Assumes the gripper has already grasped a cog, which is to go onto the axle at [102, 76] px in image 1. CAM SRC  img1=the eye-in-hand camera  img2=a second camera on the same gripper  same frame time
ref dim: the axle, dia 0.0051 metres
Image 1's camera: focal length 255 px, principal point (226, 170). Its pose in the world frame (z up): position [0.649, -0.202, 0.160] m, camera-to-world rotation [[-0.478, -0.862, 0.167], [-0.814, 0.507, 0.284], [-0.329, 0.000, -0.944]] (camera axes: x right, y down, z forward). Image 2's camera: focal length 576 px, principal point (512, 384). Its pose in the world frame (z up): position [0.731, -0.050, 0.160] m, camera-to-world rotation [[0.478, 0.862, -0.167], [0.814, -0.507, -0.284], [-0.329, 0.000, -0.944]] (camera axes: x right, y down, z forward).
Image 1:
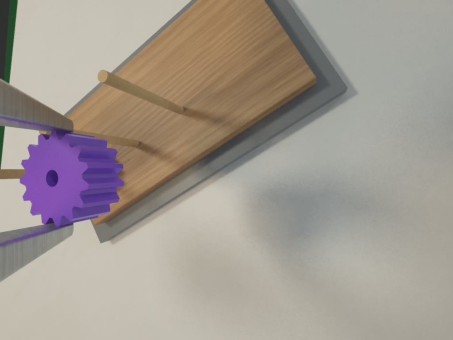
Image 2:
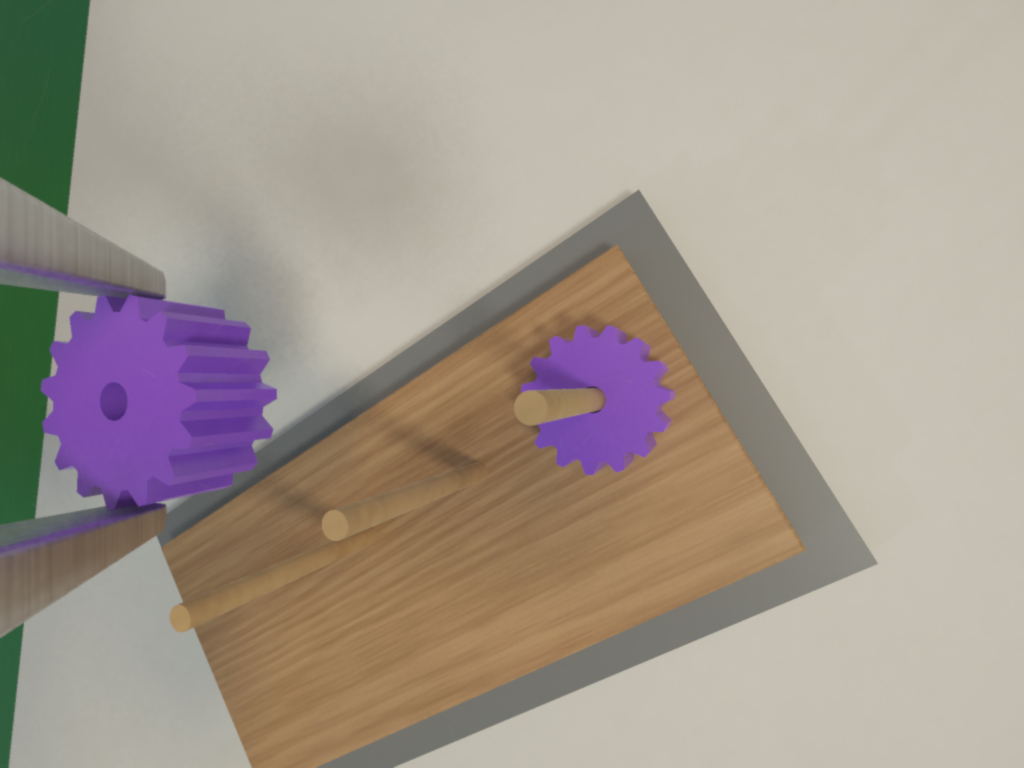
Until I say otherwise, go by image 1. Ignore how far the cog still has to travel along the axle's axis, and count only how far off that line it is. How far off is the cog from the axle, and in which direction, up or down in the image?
40.7 mm down
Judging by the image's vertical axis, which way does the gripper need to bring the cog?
Up
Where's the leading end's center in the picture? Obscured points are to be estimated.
(91, 177)
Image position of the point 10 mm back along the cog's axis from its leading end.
(68, 177)
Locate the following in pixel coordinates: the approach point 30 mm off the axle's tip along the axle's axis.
(20, 39)
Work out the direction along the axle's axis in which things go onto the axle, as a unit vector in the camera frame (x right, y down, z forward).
[0.33, 0.00, 0.94]
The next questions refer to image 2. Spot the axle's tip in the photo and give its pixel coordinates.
(179, 618)
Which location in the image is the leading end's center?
(202, 398)
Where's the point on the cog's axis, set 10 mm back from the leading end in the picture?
(151, 400)
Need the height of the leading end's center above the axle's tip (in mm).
0.2 mm
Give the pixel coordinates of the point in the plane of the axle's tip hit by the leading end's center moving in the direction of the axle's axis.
(203, 398)
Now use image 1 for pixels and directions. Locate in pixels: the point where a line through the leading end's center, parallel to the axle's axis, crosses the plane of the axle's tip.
(91, 177)
